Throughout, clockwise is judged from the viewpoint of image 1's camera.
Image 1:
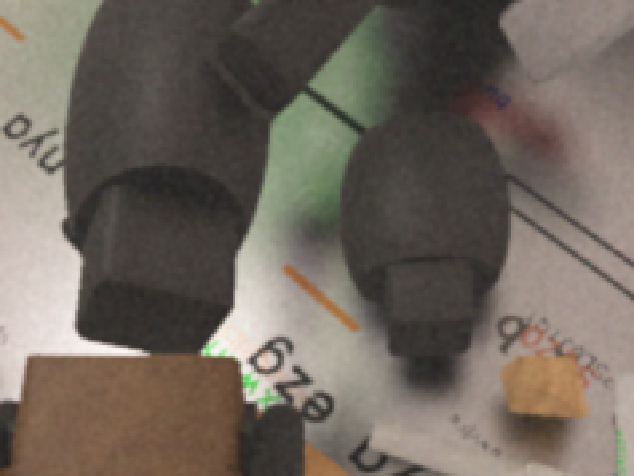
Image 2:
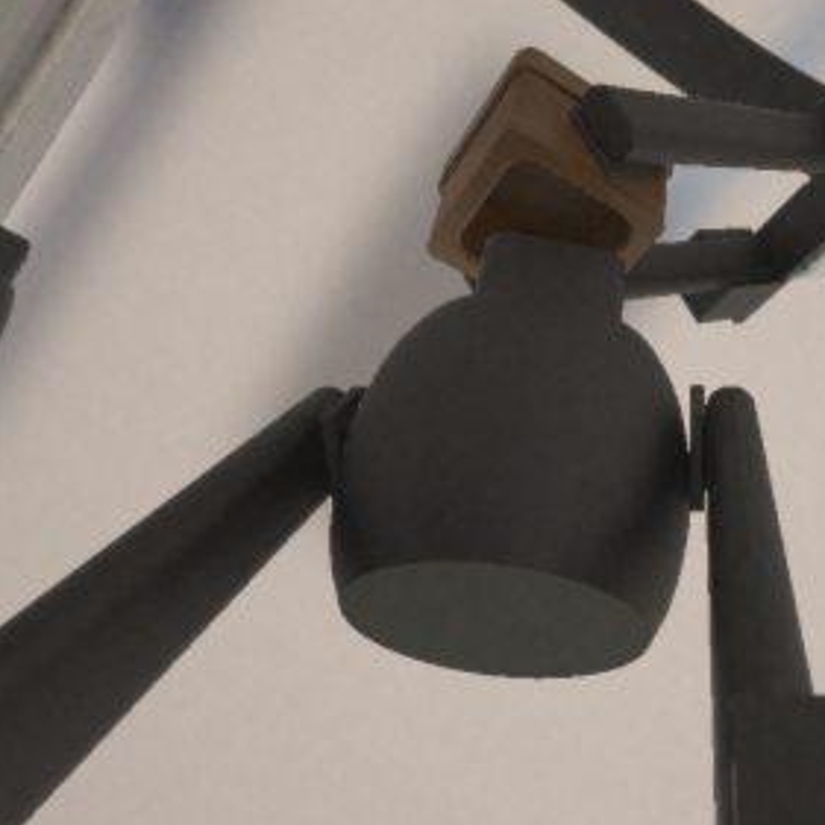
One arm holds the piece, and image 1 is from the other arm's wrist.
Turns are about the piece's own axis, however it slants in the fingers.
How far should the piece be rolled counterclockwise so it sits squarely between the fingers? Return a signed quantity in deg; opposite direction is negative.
-14.3
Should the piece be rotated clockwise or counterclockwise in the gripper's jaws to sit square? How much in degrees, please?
14.3° clockwise
